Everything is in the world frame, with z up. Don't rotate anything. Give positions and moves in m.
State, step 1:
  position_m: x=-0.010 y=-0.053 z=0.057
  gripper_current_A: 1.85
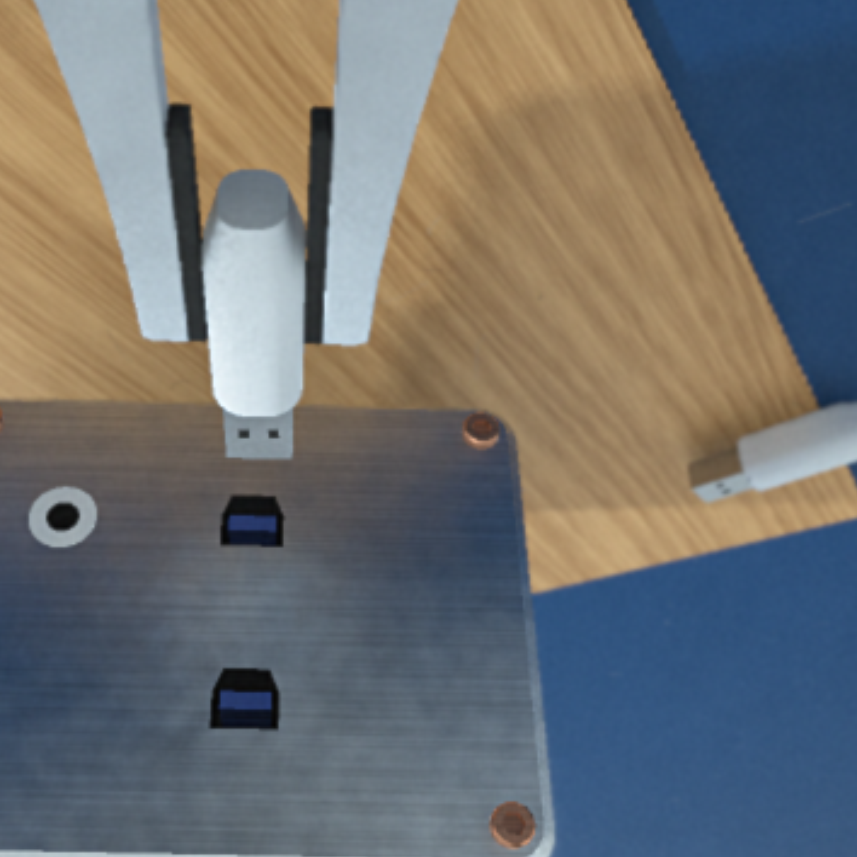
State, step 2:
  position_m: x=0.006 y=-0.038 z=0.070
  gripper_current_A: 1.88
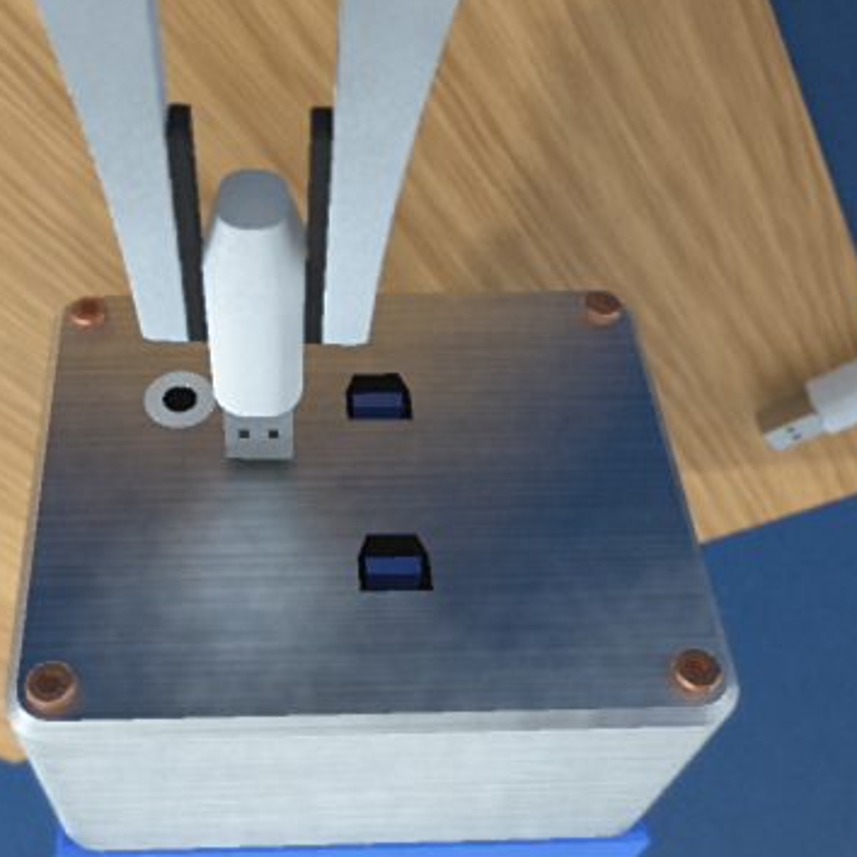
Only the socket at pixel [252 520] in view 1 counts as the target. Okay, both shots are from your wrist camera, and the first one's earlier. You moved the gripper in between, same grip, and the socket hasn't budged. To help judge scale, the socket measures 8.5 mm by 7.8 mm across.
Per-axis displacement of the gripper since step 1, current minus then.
x=0.016 y=0.015 z=0.013
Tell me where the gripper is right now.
x=0.006 y=-0.038 z=0.070
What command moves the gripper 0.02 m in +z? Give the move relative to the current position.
x=0.000 y=0.000 z=0.020
